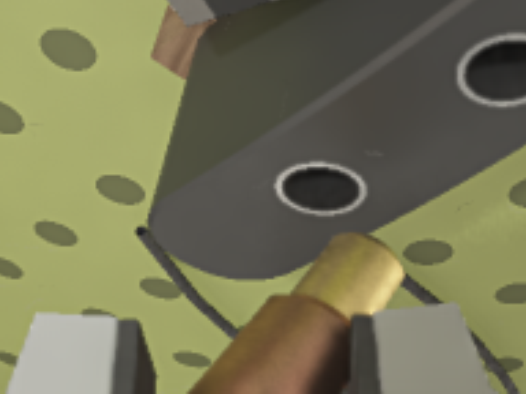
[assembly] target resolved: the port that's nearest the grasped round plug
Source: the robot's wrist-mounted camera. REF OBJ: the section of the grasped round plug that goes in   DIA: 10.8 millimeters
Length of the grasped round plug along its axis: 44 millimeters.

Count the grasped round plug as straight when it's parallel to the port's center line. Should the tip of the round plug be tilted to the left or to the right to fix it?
The tip should be tilted to the left.

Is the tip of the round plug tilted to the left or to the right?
The tip is tilted to the right.

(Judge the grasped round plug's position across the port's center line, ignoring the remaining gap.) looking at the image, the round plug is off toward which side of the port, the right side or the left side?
the right side

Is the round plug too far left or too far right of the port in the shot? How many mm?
Right, 7.6 mm

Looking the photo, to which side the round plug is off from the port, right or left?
Right
